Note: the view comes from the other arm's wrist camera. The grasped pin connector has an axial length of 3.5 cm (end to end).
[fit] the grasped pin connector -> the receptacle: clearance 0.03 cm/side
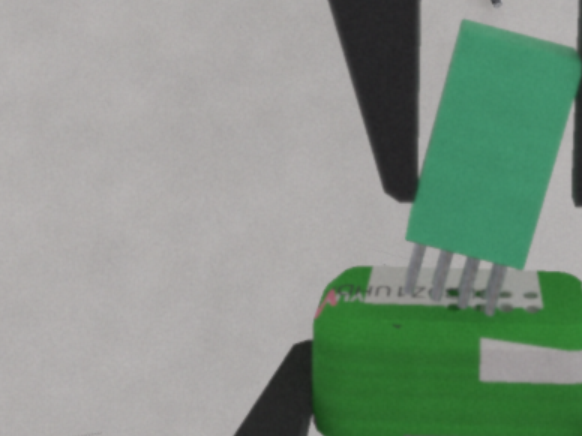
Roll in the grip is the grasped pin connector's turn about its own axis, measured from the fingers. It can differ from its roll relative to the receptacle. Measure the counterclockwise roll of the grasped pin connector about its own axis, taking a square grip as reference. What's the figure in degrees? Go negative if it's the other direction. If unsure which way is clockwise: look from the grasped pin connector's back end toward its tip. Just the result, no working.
0

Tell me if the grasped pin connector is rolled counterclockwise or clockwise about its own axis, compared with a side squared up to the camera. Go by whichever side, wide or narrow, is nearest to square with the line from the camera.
Counterclockwise

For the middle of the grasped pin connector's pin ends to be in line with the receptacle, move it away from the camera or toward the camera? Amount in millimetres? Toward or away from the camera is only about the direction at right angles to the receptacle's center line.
Away, 6 mm

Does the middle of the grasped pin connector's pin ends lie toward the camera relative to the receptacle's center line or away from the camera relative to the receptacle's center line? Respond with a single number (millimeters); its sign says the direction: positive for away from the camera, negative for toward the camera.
-6

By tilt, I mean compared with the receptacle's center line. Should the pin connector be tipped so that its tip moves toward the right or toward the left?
Its tip should move toward the right.

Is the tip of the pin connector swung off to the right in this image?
No.

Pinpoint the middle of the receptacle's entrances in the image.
(492, 300)

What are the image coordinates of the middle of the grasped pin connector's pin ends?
(449, 294)

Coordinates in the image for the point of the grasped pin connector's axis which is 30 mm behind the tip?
(510, 74)

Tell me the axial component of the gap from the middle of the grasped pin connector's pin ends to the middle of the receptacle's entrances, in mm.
4 mm

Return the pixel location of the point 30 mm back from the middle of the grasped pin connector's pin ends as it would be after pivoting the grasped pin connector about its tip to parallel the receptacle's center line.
(453, 66)

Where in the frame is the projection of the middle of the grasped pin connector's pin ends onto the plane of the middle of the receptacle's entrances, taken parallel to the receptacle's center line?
(448, 321)
